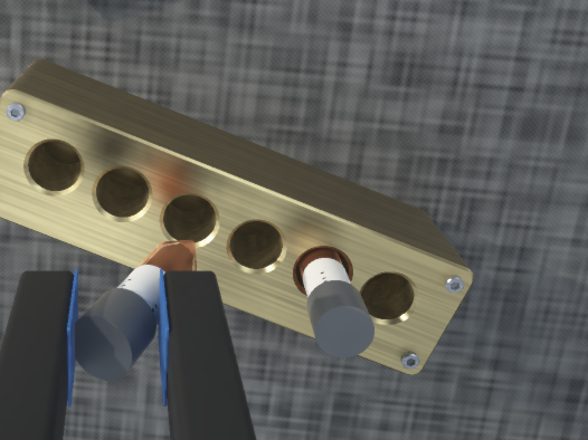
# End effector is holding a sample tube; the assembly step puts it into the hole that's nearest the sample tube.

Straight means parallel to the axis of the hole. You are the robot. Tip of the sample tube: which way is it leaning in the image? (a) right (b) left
a
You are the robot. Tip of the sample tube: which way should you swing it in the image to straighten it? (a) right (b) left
b
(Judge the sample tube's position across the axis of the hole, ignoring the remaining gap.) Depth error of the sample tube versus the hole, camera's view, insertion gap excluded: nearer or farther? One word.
farther
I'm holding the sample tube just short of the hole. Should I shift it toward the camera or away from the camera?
I should shift it toward the camera.
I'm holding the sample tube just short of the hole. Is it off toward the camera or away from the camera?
It's off away from the camera.
